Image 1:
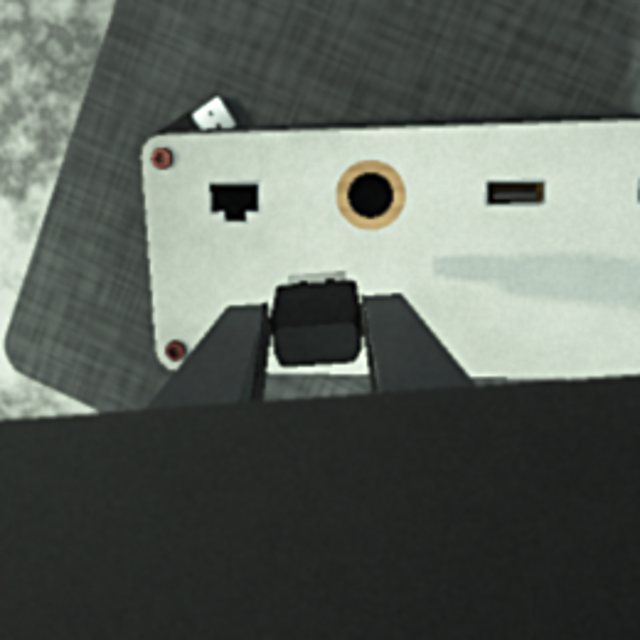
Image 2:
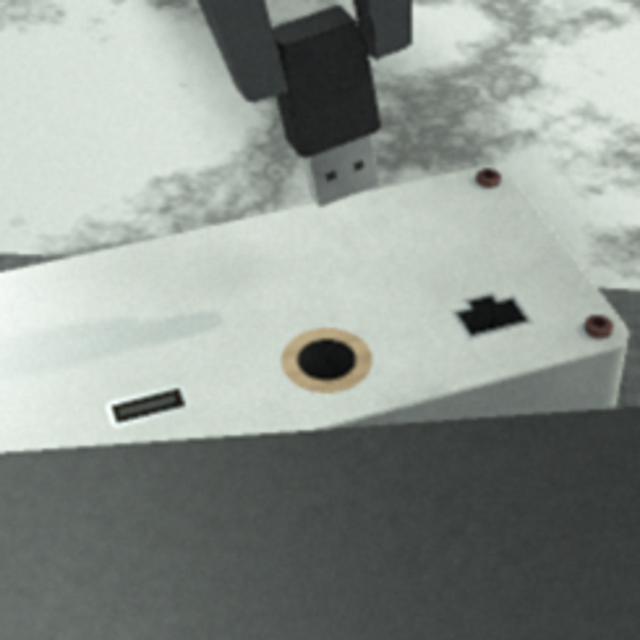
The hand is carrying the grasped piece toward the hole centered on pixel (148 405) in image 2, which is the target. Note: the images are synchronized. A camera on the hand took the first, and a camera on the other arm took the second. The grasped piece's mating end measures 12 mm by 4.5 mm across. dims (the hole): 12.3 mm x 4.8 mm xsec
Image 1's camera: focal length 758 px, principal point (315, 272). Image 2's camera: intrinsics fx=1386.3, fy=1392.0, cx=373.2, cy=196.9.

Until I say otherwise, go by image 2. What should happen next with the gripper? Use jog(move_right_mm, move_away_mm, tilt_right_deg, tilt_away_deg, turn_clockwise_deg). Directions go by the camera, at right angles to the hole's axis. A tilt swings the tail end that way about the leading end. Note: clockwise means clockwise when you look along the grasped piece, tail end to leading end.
jog(-36.1, -26.2, 10, -4, 2)
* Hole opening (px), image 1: (515, 192)
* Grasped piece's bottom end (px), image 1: (317, 282)
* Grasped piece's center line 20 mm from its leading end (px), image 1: (317, 316)
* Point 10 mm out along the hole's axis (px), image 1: (519, 197)
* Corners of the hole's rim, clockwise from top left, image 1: (487, 182), (543, 181), (543, 203), (487, 204)
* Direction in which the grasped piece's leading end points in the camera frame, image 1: [0.01, -0.29, 0.96]
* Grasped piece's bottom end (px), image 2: (345, 191)
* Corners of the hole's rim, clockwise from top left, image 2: (109, 405), (179, 387), (186, 406), (115, 425)
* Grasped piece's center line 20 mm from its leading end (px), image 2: (326, 95)
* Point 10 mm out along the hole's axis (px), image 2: (143, 364)
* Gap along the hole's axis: 24.2 mm
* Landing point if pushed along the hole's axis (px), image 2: (344, 292)
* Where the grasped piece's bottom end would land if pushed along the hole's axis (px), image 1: (333, 261)
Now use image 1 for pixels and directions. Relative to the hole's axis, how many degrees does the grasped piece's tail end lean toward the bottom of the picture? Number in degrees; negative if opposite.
5.7
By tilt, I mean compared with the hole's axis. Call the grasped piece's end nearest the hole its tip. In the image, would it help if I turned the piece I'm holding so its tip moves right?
Yes
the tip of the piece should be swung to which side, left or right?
right
